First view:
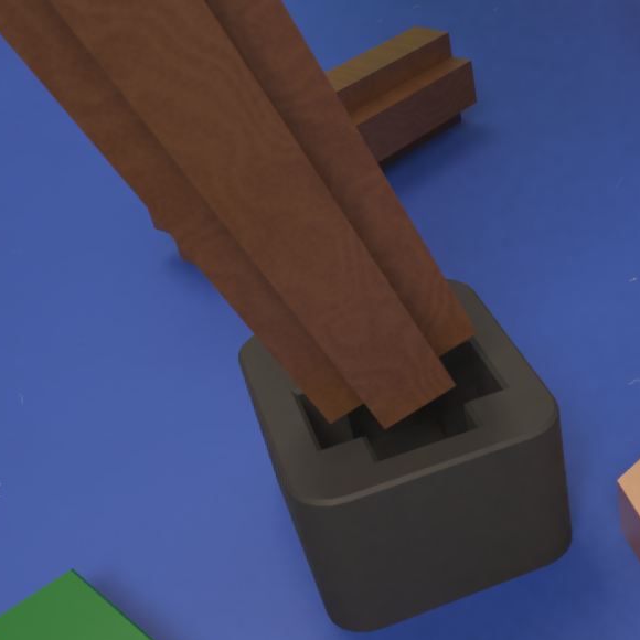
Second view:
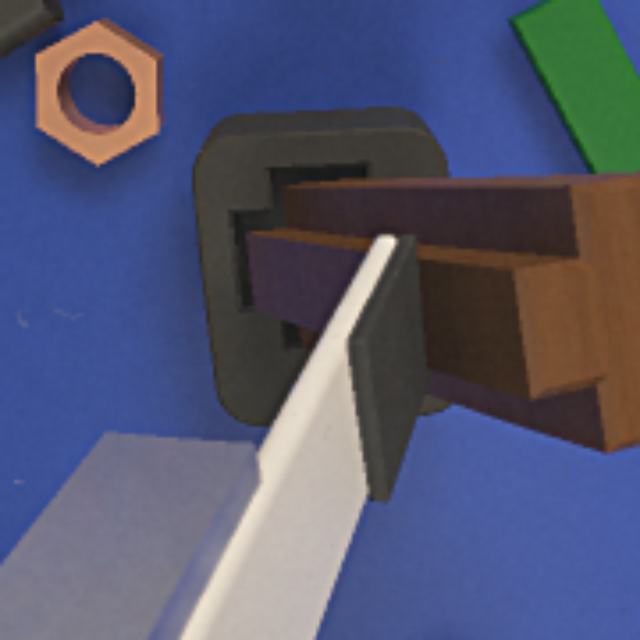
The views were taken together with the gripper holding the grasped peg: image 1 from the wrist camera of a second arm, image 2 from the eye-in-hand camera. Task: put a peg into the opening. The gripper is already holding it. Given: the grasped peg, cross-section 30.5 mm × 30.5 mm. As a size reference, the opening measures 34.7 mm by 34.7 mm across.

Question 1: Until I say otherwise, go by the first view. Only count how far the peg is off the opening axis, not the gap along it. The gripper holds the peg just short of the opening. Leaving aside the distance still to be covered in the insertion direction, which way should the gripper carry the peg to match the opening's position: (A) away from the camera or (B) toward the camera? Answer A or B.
A
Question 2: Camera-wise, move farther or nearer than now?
Farther
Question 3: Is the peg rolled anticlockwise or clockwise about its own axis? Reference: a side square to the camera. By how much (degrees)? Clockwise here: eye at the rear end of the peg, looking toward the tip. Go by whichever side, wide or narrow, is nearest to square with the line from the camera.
Clockwise, 4 deg
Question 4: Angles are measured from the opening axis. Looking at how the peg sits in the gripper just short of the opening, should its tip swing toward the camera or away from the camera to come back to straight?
Its tip should swing 12° toward the camera.
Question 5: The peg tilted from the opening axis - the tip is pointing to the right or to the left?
Right
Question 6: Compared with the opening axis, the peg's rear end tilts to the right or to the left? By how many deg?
Left, 16 deg
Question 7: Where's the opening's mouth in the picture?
[399, 388]
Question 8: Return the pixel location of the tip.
[392, 357]
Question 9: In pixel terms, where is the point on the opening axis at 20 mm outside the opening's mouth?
[379, 298]
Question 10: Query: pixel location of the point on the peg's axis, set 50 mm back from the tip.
[250, 155]
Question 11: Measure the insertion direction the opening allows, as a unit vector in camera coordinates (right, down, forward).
[0.08, 0.78, 0.62]
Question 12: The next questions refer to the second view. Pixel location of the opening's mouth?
[325, 257]
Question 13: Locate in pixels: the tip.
[326, 262]
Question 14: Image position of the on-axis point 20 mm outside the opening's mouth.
[328, 283]
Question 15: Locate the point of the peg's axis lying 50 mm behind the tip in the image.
[429, 280]
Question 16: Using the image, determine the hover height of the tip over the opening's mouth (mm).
7.8 mm
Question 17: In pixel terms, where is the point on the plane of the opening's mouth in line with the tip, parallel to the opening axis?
[325, 252]
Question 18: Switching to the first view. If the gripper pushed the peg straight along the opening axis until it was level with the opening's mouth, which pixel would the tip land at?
[400, 391]
